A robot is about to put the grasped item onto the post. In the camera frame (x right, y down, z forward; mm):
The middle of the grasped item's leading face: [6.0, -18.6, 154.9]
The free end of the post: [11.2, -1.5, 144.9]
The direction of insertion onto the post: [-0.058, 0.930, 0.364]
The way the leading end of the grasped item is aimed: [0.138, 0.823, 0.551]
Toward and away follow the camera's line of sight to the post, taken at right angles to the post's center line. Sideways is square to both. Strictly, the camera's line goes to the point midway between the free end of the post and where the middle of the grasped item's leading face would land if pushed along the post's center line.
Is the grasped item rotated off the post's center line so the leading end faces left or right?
Right

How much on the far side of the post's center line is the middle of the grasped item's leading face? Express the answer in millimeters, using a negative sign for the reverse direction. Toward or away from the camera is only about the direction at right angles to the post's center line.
15.0

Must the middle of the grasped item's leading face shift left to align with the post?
No

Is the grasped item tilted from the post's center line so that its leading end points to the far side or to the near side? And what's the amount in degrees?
Far side, 13°
